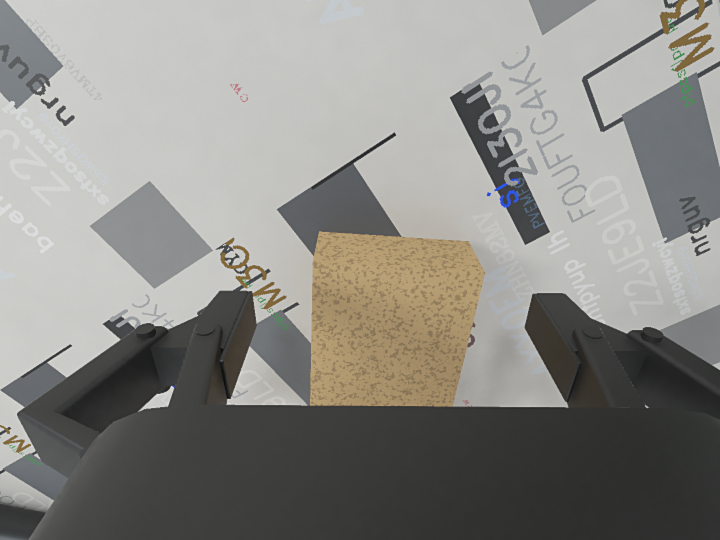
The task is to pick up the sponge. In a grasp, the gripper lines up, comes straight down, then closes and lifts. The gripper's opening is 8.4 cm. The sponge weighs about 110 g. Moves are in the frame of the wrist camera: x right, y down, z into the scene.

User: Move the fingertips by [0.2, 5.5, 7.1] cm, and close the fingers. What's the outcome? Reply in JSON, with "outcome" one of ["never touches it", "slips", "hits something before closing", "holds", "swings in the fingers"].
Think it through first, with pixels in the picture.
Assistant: Open fingertips: [295, 410] and [472, 412]
Their height above the table: 1.0 cm
Way in: clear.
The fingers overlap it by 1.6 cm from their tips.
Width at the pads: 5.9 cm
Once gripped, the pads press on it head-on.
Weight: about 110 g
Center of mass: [384, 347], 4.2 cm horizontally from the middle of where it's gripped
The pads can hold that.
Answer: {"outcome": "holds"}

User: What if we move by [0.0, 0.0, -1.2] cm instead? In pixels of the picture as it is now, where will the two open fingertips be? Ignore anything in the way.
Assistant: [244, 312] and [544, 314]

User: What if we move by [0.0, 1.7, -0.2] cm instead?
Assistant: [253, 365] and [530, 367]

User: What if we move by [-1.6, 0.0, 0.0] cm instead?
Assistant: [203, 308] and [476, 310]

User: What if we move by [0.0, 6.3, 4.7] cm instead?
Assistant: [282, 448] and [484, 450]
